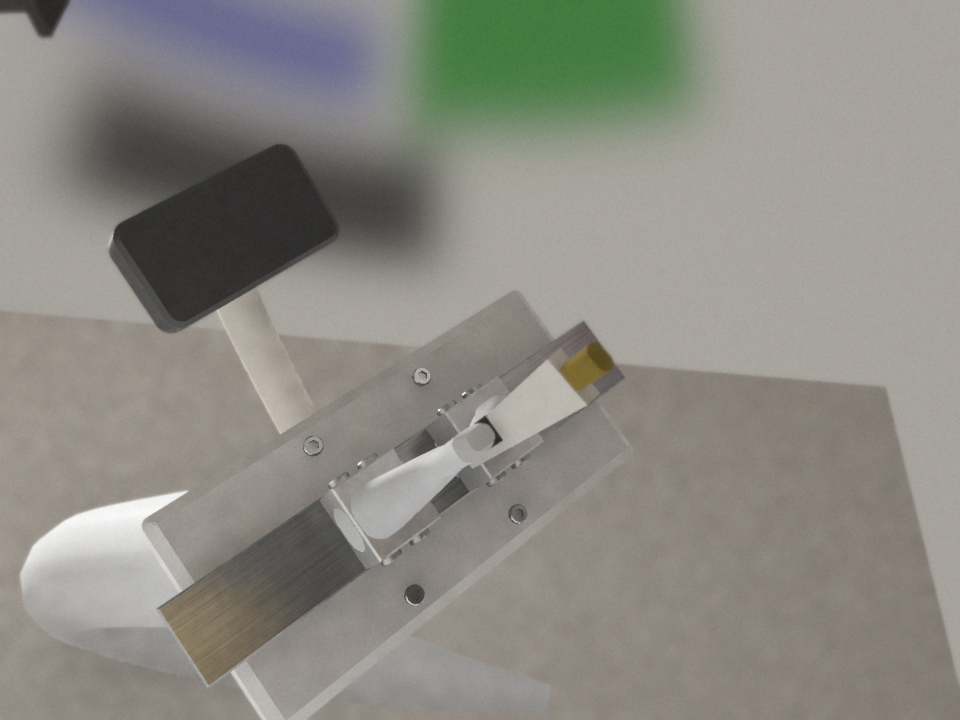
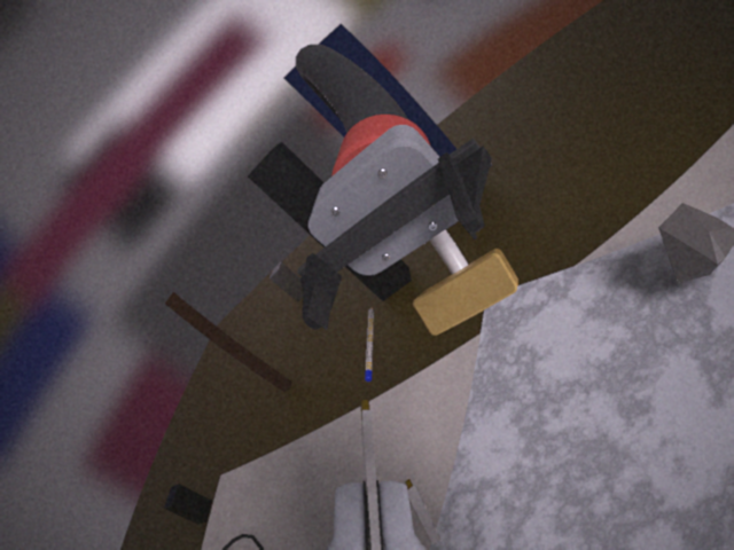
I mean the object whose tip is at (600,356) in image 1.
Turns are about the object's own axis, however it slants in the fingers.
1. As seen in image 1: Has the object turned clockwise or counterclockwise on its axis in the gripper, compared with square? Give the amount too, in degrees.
5.6° counterclockwise
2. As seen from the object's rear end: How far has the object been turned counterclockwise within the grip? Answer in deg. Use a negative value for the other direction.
-5.6
